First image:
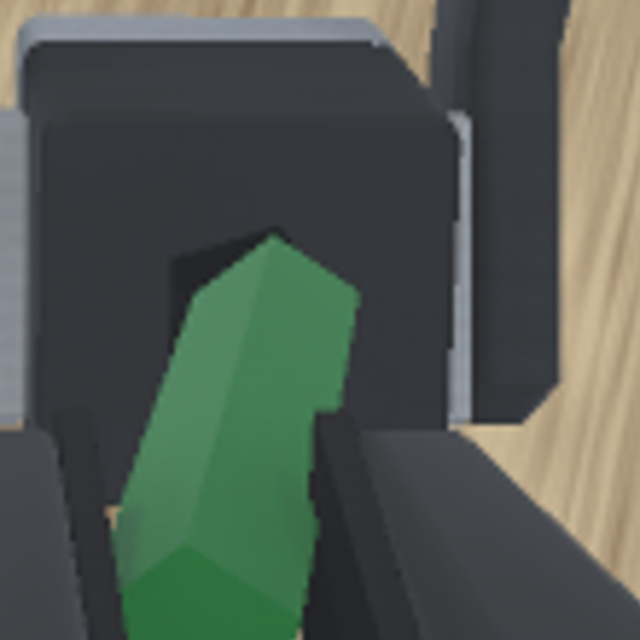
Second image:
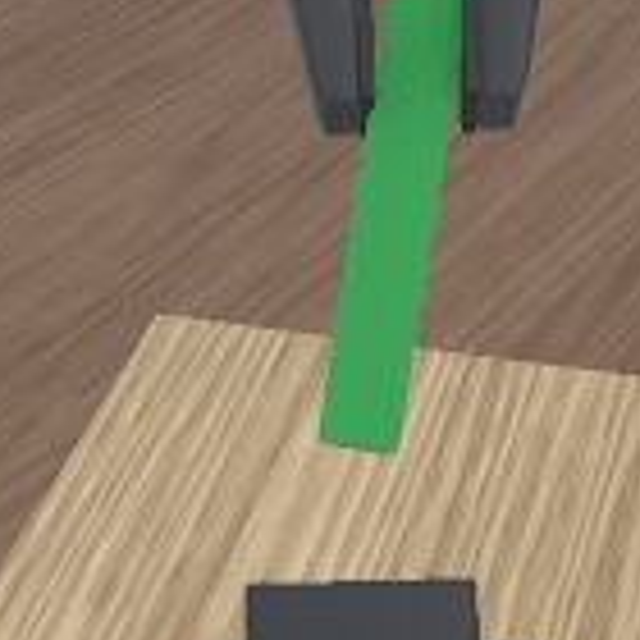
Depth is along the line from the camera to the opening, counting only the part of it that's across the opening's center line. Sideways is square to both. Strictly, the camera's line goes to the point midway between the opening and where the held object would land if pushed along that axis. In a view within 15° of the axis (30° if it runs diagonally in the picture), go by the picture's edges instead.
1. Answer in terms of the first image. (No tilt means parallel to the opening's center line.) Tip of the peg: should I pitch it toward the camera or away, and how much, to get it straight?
Toward, 5°

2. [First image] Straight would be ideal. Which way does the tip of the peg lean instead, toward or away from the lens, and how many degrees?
Away from the lens, 5°

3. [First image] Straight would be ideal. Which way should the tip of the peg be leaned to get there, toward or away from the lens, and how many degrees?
Toward the lens, 5°

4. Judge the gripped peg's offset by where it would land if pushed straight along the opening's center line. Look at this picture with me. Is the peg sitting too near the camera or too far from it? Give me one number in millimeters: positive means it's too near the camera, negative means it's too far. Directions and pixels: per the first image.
+2.7 mm

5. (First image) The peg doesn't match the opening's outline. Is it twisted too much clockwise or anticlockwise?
anticlockwise

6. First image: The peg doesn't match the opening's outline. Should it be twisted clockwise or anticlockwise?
clockwise

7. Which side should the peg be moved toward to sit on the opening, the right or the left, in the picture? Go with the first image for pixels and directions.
left

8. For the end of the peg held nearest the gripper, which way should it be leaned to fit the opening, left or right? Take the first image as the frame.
right

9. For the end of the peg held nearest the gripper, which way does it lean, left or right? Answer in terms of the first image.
left
